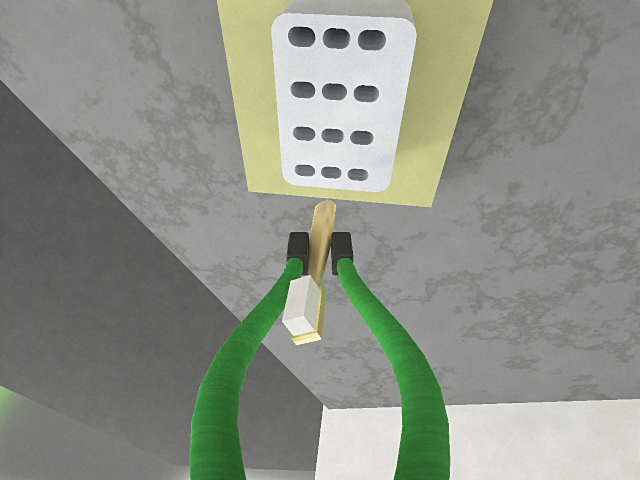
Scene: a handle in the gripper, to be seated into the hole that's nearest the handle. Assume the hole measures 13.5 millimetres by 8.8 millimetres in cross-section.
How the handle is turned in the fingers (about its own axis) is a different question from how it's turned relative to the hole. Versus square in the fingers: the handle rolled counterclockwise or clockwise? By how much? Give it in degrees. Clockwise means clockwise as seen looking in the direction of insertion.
Counterclockwise, 26°
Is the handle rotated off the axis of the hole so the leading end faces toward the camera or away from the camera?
Away
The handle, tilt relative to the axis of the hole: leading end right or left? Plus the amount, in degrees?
Left, 1°
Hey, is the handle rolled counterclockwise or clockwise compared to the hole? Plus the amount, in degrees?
Counterclockwise, 27°
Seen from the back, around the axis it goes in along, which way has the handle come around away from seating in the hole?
Counterclockwise
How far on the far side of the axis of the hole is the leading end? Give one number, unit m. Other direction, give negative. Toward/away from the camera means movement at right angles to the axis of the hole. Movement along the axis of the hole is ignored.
+0.0041
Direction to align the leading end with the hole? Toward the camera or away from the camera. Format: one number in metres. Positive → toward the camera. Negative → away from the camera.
+0.0041
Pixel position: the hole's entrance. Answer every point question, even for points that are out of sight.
[331, 172]
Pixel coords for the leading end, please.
[325, 203]
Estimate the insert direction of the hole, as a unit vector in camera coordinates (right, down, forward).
[0.13, -0.70, 0.71]
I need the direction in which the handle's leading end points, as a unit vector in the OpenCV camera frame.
[0.09, -0.61, 0.79]
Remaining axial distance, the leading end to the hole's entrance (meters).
0.0265 m
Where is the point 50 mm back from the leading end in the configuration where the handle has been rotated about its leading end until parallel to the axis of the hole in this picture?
[314, 267]
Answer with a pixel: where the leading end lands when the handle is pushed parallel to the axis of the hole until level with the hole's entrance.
[330, 178]
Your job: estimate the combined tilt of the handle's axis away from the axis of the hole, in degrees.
7°
